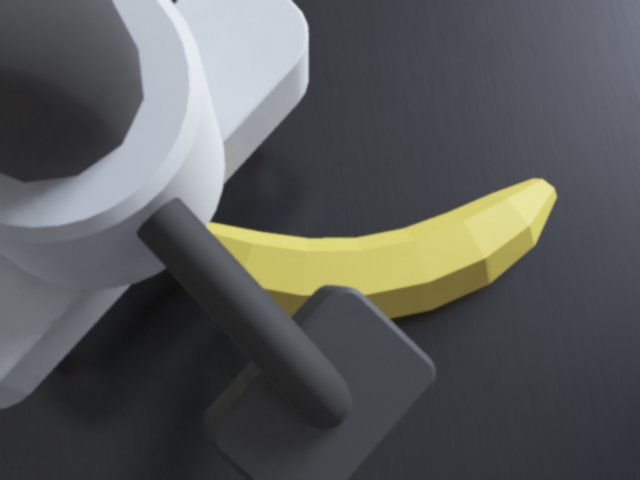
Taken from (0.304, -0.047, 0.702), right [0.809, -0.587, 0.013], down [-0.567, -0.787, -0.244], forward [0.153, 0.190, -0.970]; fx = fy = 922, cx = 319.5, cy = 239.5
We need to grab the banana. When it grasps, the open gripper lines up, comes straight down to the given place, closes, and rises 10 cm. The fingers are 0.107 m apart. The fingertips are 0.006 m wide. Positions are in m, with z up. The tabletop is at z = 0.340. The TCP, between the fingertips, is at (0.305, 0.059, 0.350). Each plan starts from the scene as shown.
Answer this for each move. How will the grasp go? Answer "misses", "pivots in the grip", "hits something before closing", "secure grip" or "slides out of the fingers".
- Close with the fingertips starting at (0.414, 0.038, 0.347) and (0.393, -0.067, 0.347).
secure grip
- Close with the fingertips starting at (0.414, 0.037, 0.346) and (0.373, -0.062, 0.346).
secure grip
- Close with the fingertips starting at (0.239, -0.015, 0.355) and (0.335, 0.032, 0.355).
hits something before closing
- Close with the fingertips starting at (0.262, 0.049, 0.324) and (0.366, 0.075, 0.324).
hits something before closing
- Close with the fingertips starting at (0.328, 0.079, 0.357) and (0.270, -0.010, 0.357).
slides out of the fingers
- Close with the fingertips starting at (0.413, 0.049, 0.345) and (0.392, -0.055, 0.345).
secure grip
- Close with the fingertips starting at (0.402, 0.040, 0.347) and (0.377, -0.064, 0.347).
secure grip
